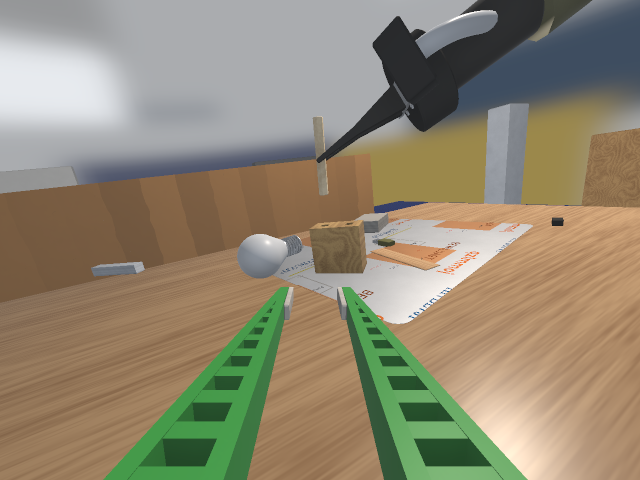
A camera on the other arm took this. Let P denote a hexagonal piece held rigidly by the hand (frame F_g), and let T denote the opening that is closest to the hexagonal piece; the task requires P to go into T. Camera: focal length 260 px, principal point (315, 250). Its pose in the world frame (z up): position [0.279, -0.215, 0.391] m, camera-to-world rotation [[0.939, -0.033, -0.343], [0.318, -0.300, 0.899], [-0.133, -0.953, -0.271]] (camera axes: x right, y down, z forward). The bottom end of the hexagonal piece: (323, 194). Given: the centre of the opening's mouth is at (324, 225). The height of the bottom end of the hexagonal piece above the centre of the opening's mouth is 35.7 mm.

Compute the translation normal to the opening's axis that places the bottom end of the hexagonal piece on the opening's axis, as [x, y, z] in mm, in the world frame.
[-2.4, -3.3, 0.0]

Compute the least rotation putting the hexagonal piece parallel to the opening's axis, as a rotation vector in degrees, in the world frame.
[-5, -4, 0]

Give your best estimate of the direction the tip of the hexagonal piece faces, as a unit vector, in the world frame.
[-0.07, 0.08, -0.99]

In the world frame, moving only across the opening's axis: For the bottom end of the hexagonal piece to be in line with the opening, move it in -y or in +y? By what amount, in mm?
Unclear from this view: probably between 12.0 mm -y and 2.0 mm +y. I'd look again from closer, or from another side.

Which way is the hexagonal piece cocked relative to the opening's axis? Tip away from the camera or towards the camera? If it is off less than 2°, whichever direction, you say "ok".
Away

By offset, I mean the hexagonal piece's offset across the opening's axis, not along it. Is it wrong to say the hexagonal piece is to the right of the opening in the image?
No

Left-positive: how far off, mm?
-3.3 mm

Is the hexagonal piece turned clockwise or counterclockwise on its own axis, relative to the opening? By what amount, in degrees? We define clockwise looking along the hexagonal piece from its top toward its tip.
Can't tell exactly from this view: probably between 22° clockwise and 26° counterclockwise. A closer look or another angle would help.

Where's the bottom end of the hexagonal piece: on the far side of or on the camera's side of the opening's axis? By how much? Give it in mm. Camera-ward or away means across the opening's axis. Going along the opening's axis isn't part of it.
Can't tell exactly from this view: probably between 1.0 mm to the camera's side and 26.0 mm to the far side. A closer look or another angle would help.

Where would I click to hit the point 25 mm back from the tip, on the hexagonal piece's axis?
(322, 172)

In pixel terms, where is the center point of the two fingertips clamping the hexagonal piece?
(319, 161)

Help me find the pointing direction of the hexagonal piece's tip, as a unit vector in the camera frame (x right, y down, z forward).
[0.09, 0.93, 0.37]

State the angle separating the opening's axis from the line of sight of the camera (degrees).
79

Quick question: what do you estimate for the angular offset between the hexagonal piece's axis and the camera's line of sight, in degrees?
80

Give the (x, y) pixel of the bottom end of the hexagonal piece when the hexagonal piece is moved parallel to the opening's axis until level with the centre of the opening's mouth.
(327, 224)
